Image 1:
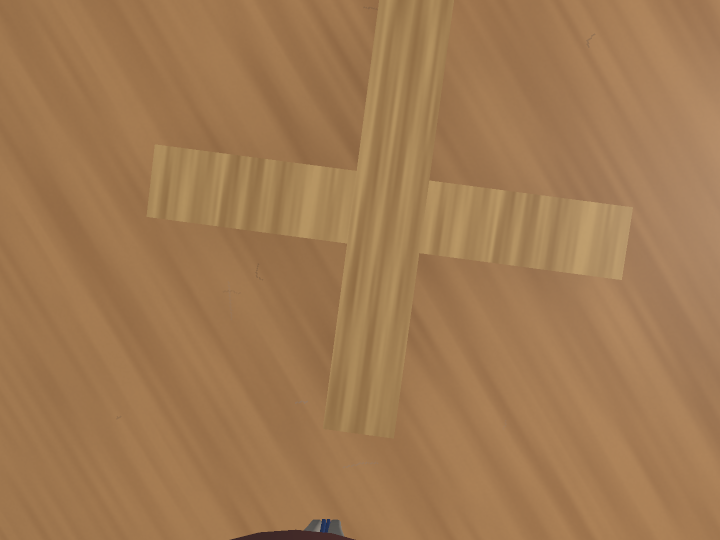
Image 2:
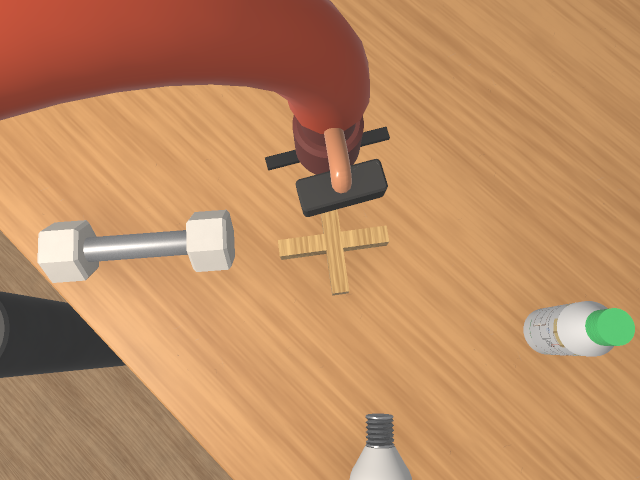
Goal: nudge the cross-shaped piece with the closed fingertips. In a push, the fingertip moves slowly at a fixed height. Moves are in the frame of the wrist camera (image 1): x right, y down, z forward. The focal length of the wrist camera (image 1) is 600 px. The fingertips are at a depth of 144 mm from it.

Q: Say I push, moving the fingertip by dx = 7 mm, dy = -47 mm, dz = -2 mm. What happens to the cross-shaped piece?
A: It slides along with almost no turn.

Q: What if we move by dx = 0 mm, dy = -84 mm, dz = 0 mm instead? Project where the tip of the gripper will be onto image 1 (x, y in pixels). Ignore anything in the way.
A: (326, 181)
